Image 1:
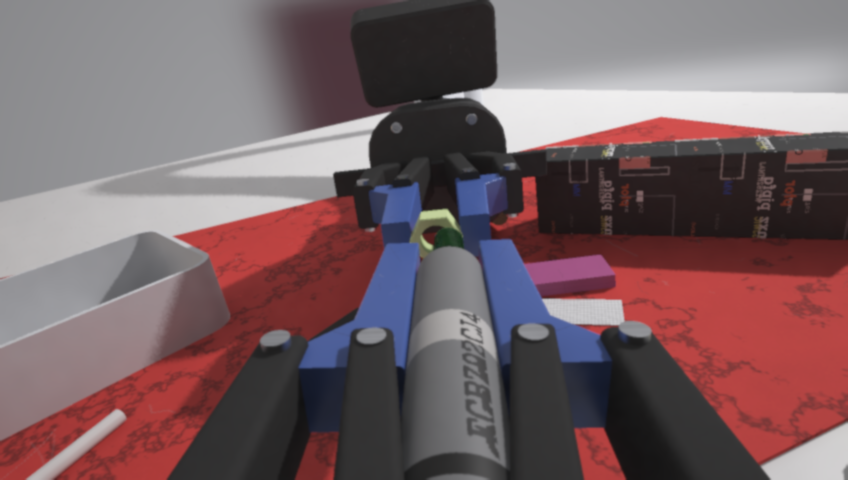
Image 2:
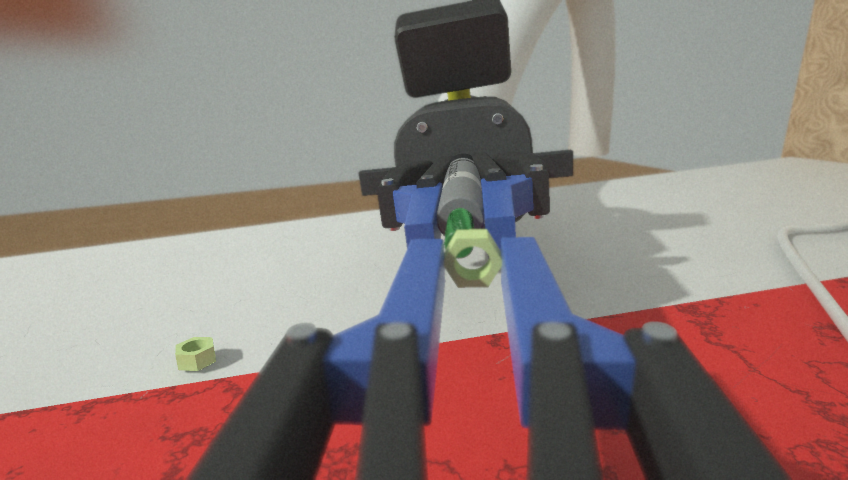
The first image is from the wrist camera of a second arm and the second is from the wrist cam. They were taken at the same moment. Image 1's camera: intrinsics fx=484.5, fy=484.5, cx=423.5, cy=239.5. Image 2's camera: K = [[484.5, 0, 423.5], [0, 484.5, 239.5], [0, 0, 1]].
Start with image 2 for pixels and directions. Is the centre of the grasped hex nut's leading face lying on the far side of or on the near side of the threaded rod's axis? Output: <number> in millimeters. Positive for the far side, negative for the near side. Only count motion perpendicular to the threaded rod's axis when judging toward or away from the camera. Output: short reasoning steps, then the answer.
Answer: Image 2: leading end at (472, 253), threaded rod at (459, 245)
Image 1: leading end at (436, 240), threaded rod at (448, 240)
Let g be the gap along the axis, d the offset away from image 2's camera, and s the offset to the right in image 2
s ≈ 3.5 mm
In image 2 it looks 1.8 mm out along the axis: 0.35 g + 0.94 d - 0.04 s = 1.8
In image 1 it looks 0.2 mm out along the axis: 0.36 g - 0.93 d - 0.1 s = 0.2
Solving: g = 3.5 mm, d = 0.8 mm
=> 0.8
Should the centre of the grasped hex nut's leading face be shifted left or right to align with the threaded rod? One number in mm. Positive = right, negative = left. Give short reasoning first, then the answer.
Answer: Leading end at (472, 253), threaded rod at (459, 245)
Gap along the axis ≈ 3.5 mm
Pushed straight on, it lands at (472, 248)
Its miss has a component of 13.4 px right
Scale that way ≈ 3.85 px/mm
Offset = 13.4 / 3.85 = 3.5 mm
=> -3.5
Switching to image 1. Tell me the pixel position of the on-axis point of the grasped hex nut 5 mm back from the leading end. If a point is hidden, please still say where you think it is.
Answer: (436, 233)
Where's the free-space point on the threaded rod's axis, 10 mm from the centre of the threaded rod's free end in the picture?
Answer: (447, 227)
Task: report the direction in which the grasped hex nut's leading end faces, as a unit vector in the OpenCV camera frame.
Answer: [-0.03, 0.36, -0.93]
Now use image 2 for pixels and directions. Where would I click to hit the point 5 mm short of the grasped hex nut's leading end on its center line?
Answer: (472, 260)
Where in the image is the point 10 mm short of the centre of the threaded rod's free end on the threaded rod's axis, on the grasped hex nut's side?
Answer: (458, 259)
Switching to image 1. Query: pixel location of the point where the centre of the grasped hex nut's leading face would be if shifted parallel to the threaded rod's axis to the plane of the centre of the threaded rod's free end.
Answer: (436, 245)
